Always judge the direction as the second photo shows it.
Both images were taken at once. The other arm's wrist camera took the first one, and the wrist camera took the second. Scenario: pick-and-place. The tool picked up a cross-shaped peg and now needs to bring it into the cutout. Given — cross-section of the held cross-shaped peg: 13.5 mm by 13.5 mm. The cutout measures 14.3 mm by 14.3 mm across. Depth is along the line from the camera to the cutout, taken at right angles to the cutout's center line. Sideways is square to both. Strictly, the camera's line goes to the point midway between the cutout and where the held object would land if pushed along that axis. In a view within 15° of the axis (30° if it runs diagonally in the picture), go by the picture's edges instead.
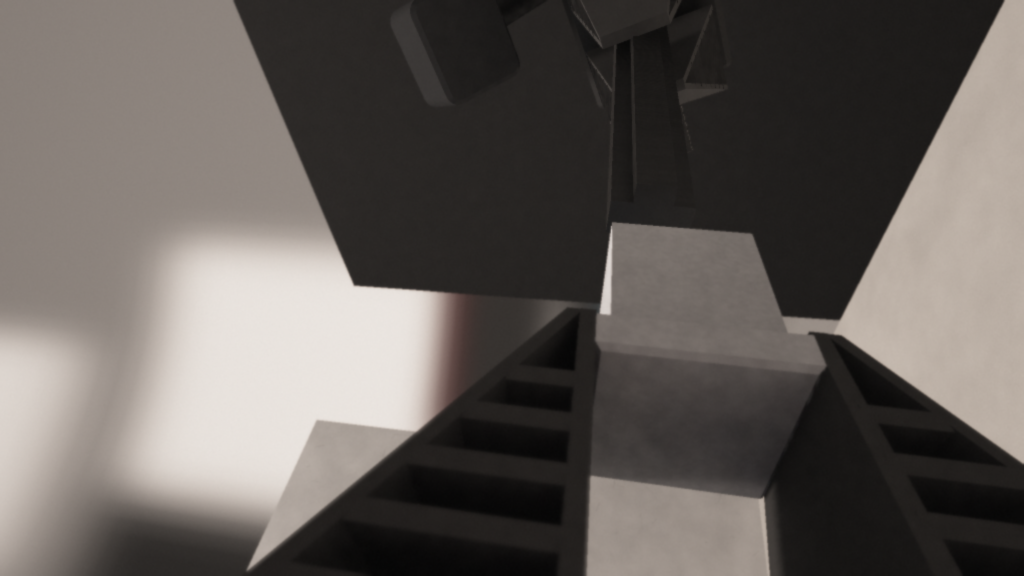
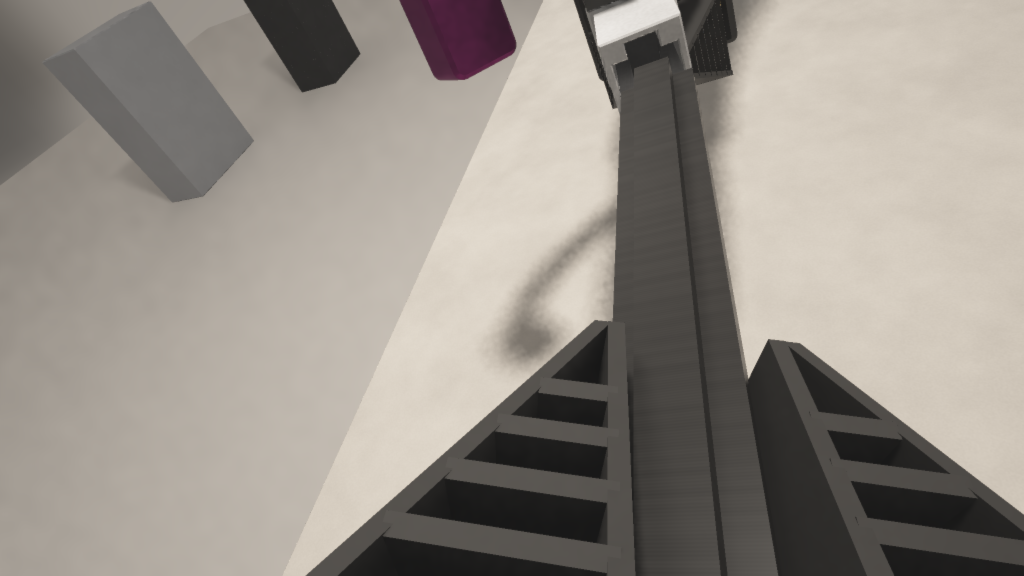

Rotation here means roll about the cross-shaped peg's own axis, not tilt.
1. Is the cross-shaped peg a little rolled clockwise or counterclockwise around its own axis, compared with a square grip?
Counterclockwise
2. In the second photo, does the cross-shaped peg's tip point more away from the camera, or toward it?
Away
